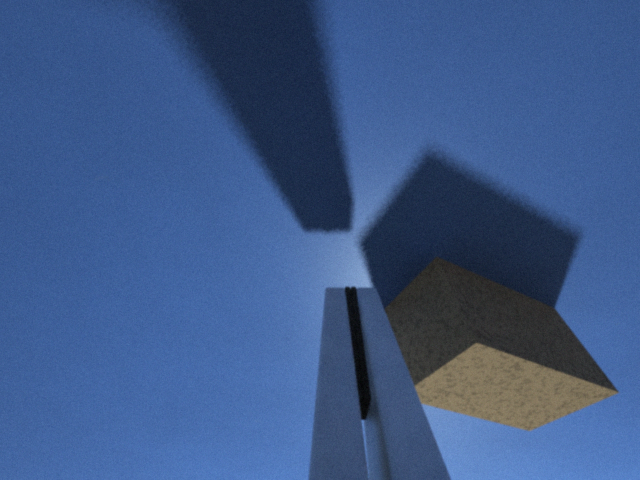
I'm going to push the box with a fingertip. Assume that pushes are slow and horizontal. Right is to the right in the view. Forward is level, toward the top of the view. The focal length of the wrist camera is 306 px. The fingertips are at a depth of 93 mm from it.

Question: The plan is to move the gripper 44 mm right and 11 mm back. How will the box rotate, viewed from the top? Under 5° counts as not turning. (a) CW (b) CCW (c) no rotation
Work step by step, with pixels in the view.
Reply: The push goes from [349, 297] to [482, 319].
In the view, it goes mostly right.
The center of mass is at [485, 347].
The push's line passes above the center of mass.
Pushing right, above the center of mass, turns it clockwise.
Answer: a
